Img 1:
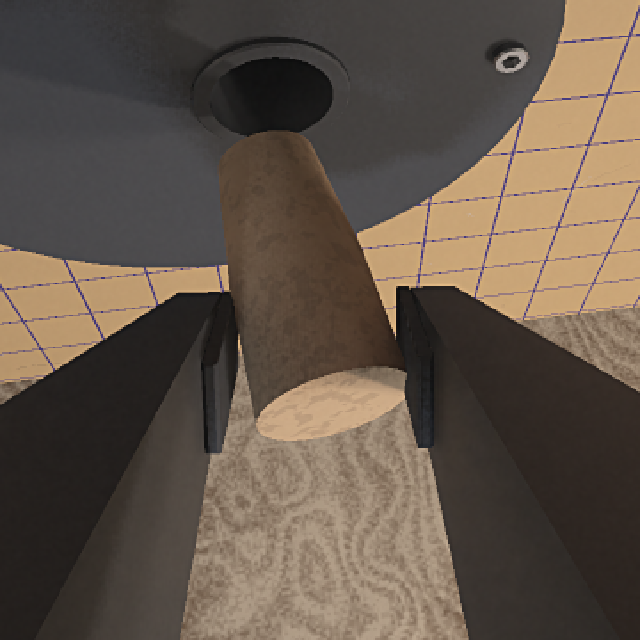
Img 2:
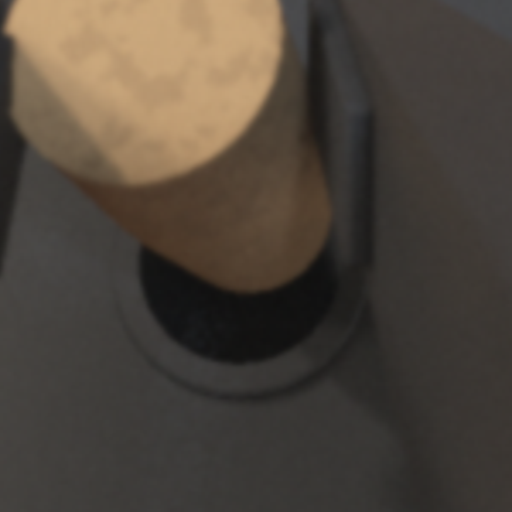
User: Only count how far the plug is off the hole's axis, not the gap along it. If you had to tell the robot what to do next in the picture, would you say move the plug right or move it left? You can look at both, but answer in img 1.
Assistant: I'd say move it right.
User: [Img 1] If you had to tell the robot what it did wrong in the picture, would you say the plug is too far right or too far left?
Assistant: I'd say it's too far left.
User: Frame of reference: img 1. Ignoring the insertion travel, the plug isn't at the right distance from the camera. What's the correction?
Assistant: Bring it closer to the camera.
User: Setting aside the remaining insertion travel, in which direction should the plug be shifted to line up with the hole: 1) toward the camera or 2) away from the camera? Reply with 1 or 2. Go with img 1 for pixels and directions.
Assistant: 1
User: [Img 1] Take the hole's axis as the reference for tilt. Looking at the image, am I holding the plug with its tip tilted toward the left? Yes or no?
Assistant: Yes
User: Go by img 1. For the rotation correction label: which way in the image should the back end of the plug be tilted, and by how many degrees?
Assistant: Left, 8°
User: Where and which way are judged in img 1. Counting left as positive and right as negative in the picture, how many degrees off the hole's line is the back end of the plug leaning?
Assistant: -8°
